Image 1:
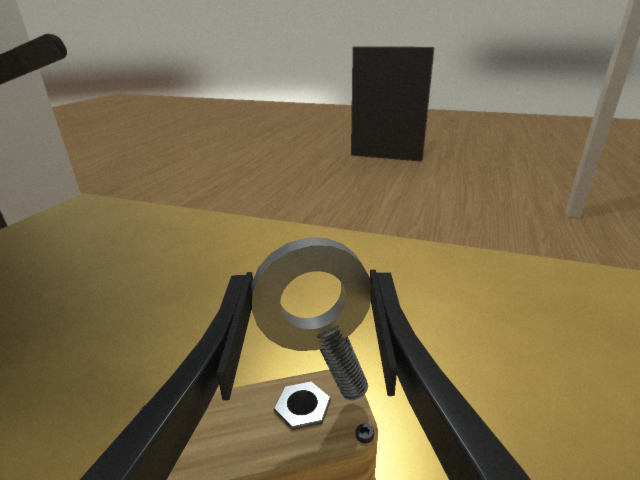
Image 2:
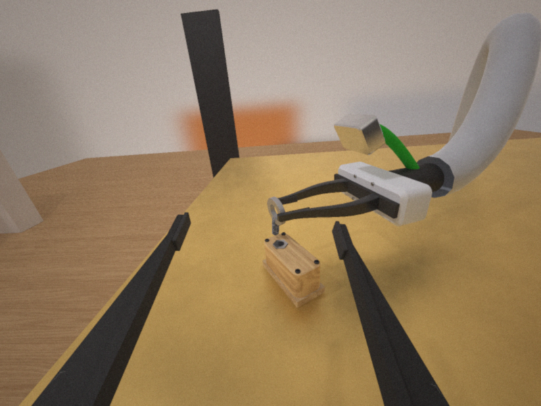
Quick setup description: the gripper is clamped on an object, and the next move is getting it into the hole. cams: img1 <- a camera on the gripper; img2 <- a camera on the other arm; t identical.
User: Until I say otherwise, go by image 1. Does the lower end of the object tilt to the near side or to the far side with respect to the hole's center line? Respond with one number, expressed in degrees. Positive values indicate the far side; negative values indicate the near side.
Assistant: -1
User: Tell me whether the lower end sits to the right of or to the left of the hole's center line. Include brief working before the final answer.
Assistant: Lower end at (355, 388), hole at (302, 402)
Gap along the axis ≈ 5.7 mm
Pushed straight in, it lands at (354, 400)
Its miss has a component of 52.3 px right
Scale that way ≈ 2.88 px/mm
Offset = 52.3 / 2.88 = 18.2 mm
Answer: right
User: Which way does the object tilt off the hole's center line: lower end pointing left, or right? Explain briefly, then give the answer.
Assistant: Lower end at (355, 388)
50 mm back along its center line: (300, 272)
If it were straight, that would be at (358, 263)
The difference has a component of 57.7 px left
At about 3.55 px/mm, that's 57.7 / 3.55 = 16.3 mm
Its top leans asin(16.3 / 50) = 19° that way, so its lower end points right
Answer: right
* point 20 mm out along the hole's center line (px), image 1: (299, 359)
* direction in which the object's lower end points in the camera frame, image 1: [0.33, 0.82, 0.46]
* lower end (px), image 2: (275, 232)
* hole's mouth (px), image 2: (280, 243)
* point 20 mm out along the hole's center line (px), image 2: (279, 230)
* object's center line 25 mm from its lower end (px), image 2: (275, 220)
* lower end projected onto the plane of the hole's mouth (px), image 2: (275, 236)
